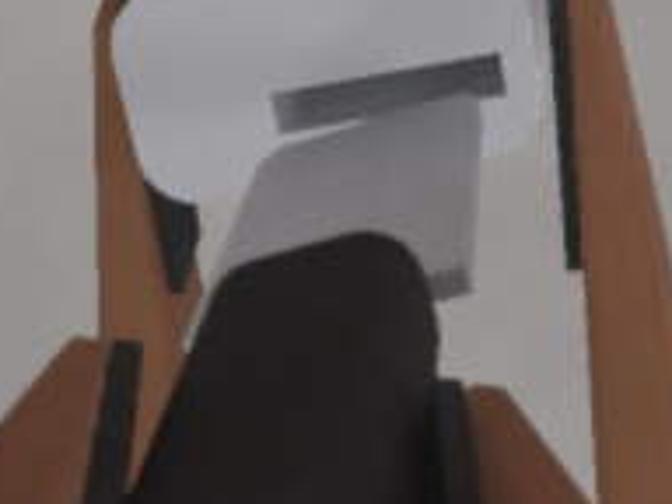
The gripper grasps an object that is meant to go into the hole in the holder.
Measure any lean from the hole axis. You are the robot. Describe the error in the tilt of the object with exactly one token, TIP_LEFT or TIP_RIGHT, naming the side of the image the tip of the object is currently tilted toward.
TIP_LEFT

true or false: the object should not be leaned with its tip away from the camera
true

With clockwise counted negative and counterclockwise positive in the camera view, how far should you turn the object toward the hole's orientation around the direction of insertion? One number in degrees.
-5°

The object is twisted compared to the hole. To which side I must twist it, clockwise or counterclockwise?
Clockwise
